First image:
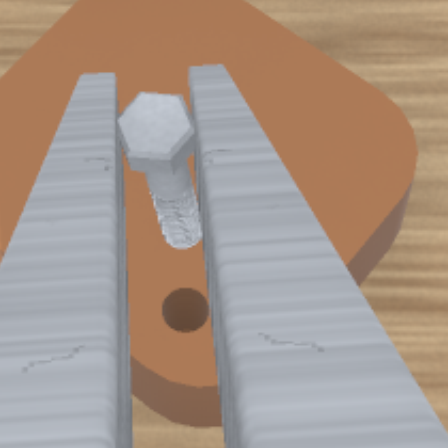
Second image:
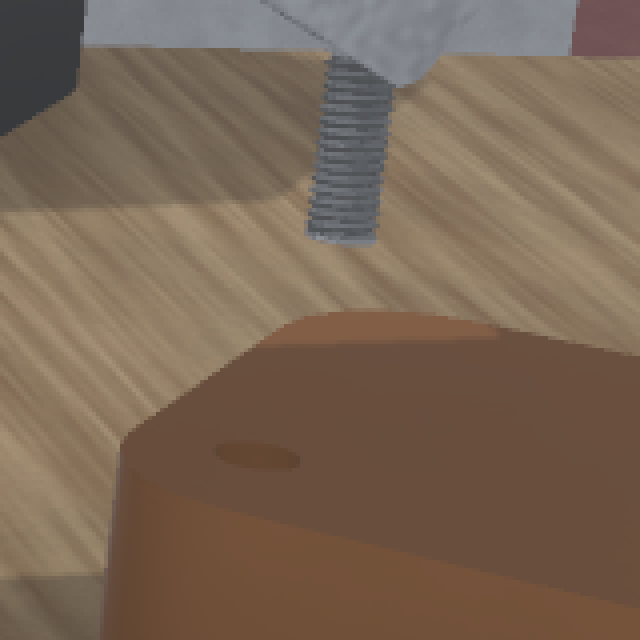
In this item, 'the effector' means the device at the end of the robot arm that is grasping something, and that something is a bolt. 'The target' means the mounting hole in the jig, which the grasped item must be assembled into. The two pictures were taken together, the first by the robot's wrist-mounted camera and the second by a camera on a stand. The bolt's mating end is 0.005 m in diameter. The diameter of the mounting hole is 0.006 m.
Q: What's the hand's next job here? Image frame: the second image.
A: Swing the bolt's top 6 degrees toward the viewer, pivoting on its bottom. Move the bolt 0.0035 m to the left and 0.0015 m toward the viewer. Then guide it straight in.
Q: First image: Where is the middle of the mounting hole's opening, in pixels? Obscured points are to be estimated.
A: [185, 309]
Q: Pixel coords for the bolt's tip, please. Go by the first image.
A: [183, 230]
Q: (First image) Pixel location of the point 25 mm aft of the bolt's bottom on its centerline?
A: [154, 125]
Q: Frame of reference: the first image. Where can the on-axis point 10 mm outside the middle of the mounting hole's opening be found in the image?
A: [184, 279]
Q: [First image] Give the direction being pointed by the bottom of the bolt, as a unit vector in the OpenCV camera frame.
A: [0.15, 0.55, 0.82]
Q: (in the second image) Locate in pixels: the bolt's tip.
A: [339, 239]
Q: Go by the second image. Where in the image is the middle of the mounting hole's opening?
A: [257, 455]
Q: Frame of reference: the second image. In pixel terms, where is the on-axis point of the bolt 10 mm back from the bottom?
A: [358, 94]
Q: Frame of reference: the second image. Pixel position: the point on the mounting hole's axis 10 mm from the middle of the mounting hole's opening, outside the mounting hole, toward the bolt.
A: [275, 318]
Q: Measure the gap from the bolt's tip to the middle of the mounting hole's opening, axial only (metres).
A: 0.0157 m
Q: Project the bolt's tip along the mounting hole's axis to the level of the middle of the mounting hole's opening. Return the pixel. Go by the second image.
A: [311, 456]
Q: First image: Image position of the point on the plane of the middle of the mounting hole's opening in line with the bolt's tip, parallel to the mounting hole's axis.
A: [185, 281]
